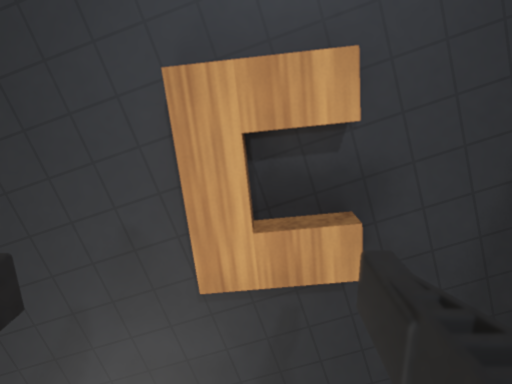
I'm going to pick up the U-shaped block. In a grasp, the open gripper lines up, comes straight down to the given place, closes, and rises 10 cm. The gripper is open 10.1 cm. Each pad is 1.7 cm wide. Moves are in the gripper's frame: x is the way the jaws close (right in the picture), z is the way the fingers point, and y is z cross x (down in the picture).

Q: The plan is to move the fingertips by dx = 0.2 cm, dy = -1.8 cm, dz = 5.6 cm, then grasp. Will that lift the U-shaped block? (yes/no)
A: yes
